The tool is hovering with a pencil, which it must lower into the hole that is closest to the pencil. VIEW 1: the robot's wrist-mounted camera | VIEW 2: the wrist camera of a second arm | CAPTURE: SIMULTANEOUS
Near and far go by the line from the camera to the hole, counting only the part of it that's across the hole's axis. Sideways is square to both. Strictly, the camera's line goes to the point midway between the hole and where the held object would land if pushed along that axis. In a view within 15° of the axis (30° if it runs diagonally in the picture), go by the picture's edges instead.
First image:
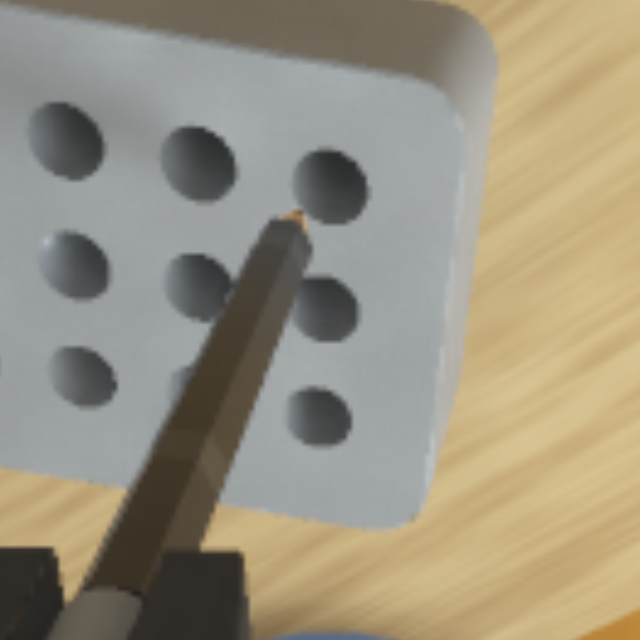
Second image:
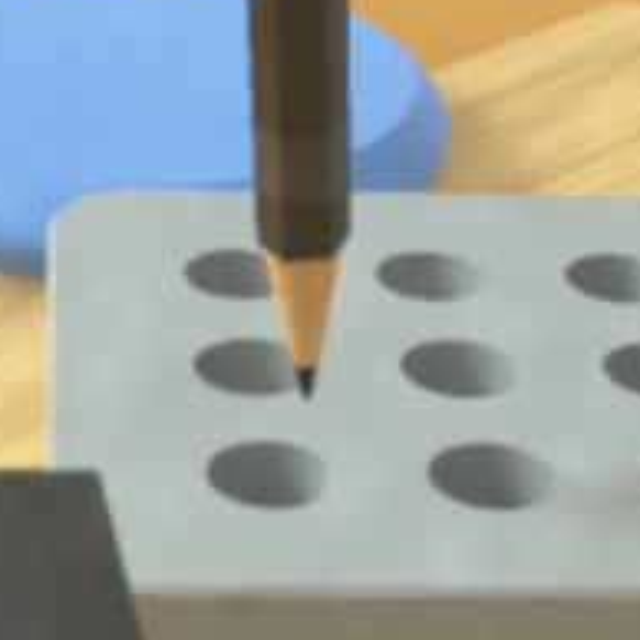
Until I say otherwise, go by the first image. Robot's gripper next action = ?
Swing the pencil's back end 2° left and 8° away from the camera, pivoting on its leading end. Move the pencil 2 mm right and 3 mm towards the camera. Then guide it straight in.
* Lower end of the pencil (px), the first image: (299, 211)
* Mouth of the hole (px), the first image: (330, 188)
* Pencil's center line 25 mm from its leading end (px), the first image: (274, 267)
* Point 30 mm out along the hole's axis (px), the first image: (281, 271)
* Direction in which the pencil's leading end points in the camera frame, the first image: [-0.03, -0.53, 0.85]
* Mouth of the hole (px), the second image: (270, 474)
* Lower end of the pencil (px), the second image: (307, 397)
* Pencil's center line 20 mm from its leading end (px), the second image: (302, 192)
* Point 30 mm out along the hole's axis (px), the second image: (292, 148)
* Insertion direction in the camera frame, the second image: [-0.04, 0.84, 0.55]
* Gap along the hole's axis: 7 mm
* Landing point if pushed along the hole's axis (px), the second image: (301, 465)
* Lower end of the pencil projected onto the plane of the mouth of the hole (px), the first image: (310, 194)
